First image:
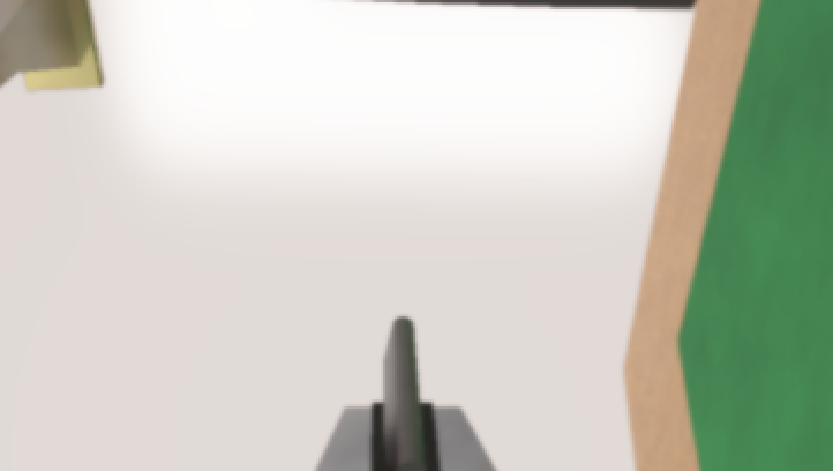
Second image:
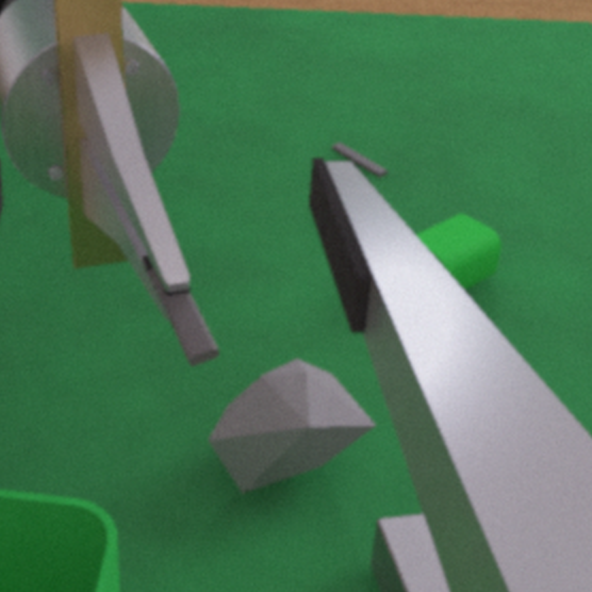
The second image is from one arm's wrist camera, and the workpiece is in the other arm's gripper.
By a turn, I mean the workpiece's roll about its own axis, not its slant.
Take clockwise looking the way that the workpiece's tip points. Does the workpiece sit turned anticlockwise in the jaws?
No
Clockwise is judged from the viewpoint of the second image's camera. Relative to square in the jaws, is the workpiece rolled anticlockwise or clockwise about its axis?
Anticlockwise
